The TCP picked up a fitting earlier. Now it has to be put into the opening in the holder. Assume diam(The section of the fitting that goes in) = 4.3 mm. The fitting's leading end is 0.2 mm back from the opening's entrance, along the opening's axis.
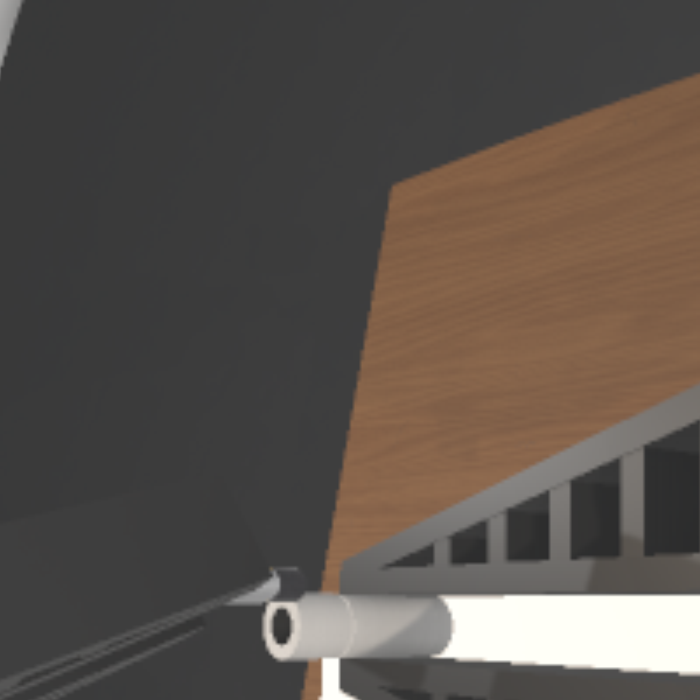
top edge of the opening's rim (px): (281, 607)
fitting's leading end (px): (295, 584)
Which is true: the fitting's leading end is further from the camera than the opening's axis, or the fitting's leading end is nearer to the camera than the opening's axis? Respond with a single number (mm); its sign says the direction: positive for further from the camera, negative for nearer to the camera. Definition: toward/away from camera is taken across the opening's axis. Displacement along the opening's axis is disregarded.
-3
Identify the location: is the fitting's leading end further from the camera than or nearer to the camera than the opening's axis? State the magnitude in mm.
3 mm nearer
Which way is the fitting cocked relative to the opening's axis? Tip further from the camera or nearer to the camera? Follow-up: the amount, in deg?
Can't tell exactly from this view: probably between 1° nearer and 28° further. A closer look or another angle would help.
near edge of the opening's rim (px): (292, 626)
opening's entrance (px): (281, 626)
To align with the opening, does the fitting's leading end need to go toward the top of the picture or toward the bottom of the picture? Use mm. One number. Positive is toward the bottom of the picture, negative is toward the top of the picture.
5
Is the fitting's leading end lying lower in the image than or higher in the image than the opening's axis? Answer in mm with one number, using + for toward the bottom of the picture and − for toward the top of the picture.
-5
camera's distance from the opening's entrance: 15.6 cm
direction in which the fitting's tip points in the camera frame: [0.79, 0.02, 0.61]
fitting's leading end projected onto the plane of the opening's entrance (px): (297, 584)
